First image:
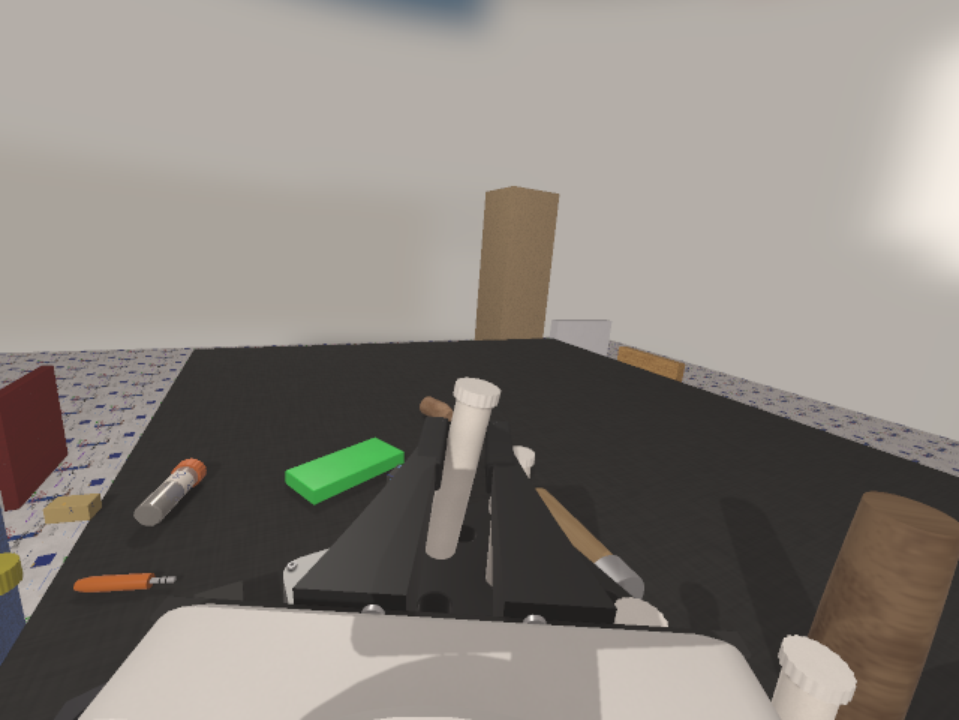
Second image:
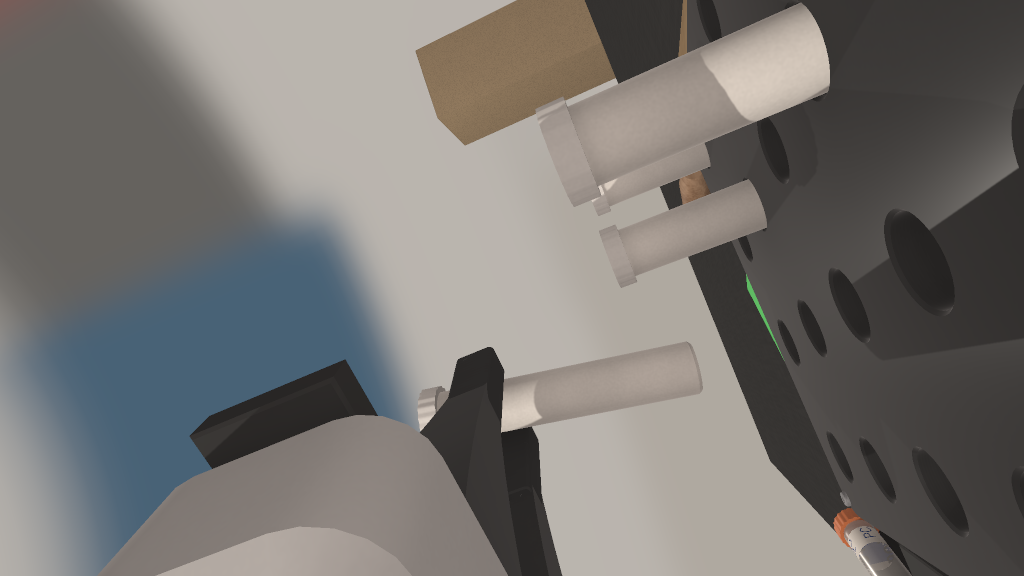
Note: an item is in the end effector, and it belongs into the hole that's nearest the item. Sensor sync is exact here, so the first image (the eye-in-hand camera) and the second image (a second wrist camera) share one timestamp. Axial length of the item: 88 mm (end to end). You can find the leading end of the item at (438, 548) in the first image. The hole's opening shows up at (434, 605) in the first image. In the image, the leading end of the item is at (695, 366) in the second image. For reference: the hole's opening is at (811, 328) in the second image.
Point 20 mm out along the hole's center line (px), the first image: (436, 572)
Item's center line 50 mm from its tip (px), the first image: (460, 460)
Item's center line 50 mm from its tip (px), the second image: (540, 398)
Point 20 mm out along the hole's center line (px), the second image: (745, 349)
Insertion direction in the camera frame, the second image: [0.91, -0.35, -0.21]
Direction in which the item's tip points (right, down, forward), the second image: [0.96, -0.22, -0.14]
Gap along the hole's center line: 0.0357 m
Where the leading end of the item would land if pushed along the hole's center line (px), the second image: (812, 328)
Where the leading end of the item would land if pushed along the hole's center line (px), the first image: (435, 606)
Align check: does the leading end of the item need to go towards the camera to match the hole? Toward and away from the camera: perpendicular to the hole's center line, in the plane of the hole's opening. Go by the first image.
No
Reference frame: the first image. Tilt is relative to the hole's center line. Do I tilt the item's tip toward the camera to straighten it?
Yes.
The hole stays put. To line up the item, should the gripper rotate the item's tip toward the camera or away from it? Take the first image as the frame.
Rotate the tip 1.9° toward the camera.
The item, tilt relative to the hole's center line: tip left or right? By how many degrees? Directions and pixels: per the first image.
Left, 8.6°
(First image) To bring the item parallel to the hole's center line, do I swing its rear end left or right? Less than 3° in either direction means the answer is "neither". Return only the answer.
Left
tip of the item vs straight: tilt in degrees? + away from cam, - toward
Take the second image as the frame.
+5.5°
